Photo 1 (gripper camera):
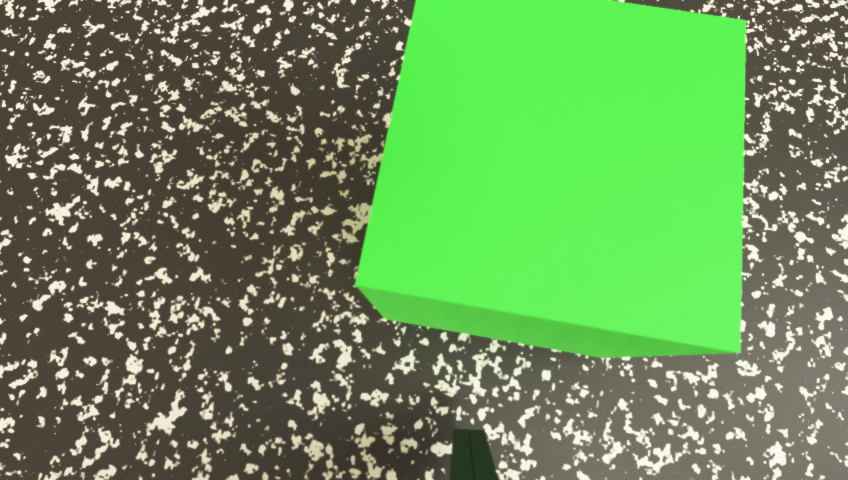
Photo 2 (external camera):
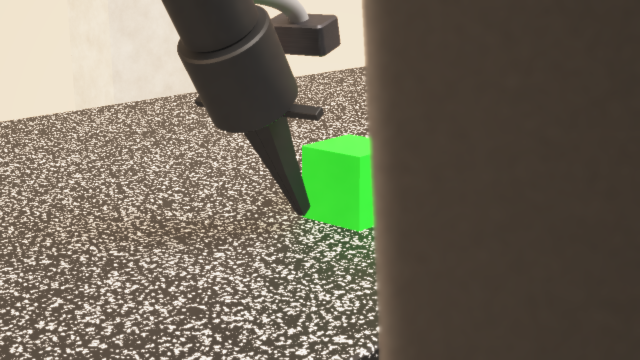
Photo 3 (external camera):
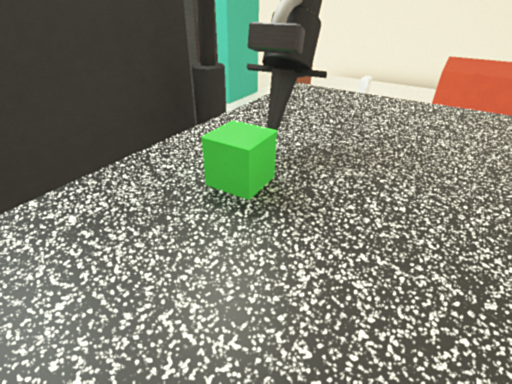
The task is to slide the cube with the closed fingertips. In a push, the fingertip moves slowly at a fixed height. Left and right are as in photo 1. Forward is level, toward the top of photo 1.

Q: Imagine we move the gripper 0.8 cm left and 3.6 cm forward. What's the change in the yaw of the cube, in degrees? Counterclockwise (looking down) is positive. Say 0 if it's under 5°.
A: -14
